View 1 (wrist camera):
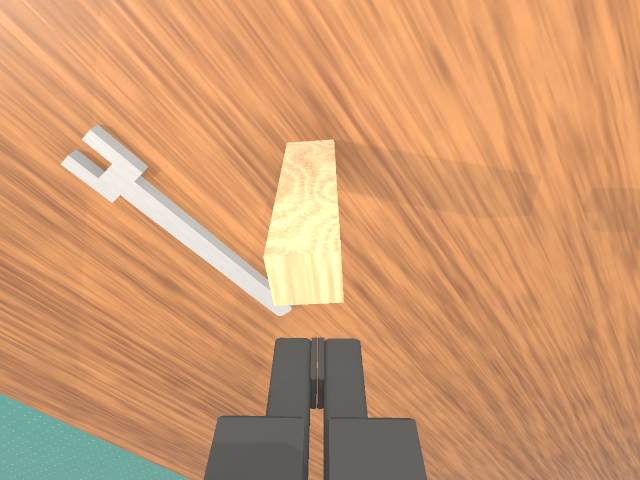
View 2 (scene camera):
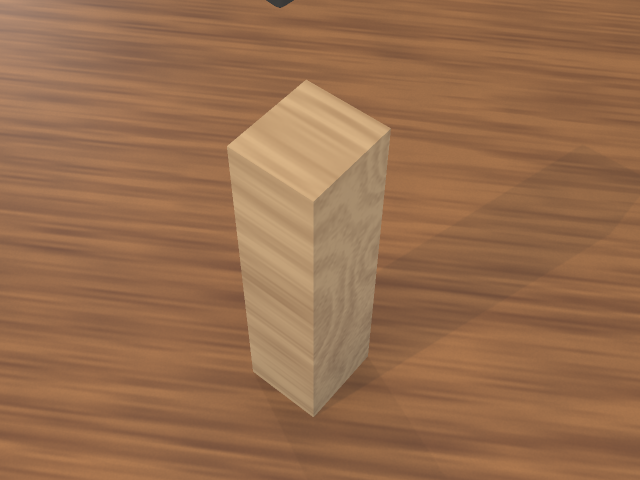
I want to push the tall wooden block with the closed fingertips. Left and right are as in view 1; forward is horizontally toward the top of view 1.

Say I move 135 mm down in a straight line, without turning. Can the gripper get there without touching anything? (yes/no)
no
